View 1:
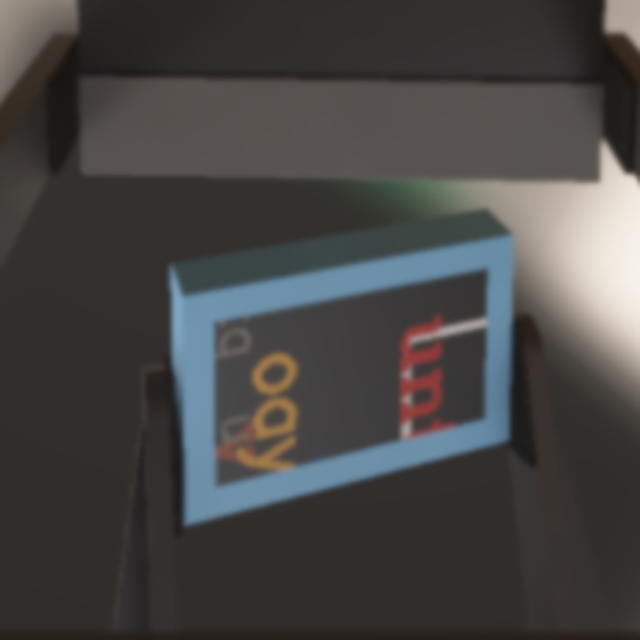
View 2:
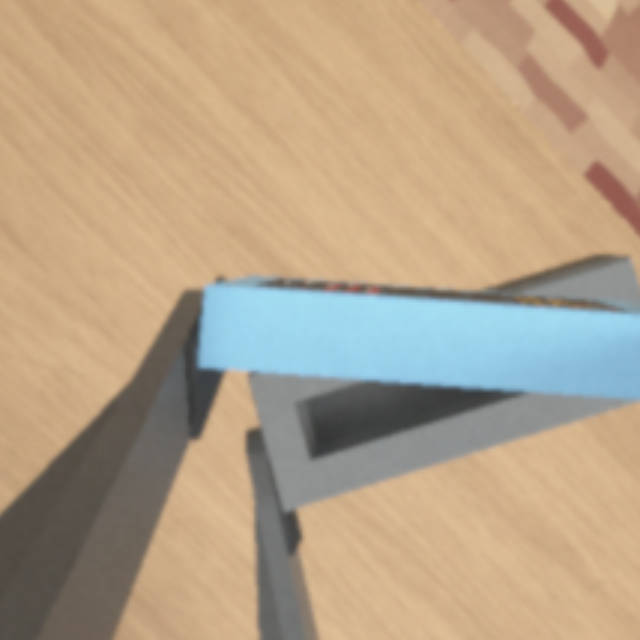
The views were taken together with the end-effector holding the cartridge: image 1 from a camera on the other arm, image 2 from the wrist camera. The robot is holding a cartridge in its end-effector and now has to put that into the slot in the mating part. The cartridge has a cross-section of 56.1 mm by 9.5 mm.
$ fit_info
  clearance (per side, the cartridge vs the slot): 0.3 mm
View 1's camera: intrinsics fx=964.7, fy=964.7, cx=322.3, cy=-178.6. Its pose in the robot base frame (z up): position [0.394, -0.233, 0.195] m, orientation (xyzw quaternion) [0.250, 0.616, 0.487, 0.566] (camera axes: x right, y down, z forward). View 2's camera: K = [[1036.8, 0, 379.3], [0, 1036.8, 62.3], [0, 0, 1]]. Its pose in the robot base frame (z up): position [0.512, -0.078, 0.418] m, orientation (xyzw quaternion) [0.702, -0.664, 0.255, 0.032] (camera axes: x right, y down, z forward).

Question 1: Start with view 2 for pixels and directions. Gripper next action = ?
Turn the cartridge 21 deg counterclockwise, as seen from its tail end. Shift the cartridge 5 mm right and 12 mm down in the image. Then slide it straight in.
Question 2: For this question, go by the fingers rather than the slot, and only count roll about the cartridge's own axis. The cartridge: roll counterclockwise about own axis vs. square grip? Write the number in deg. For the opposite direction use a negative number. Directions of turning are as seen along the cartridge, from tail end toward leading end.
-5
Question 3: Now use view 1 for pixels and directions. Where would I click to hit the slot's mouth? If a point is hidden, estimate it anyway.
[339, 142]
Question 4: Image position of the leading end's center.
[347, 248]
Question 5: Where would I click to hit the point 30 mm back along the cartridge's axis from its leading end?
[346, 419]
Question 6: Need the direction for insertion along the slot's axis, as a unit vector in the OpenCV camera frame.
[0.00, -1.00, -0.10]
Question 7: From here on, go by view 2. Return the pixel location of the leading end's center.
[433, 319]
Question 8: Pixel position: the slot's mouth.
[459, 382]
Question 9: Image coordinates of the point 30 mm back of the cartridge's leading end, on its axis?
[437, 337]
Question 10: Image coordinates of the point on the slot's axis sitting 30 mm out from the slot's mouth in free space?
[468, 410]
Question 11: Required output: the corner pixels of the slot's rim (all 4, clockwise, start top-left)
[294, 402], [606, 305], [625, 363], [310, 461]
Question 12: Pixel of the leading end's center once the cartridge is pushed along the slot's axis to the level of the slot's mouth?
[430, 309]
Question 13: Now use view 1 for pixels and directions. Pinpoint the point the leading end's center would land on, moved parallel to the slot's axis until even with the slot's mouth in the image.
[347, 107]
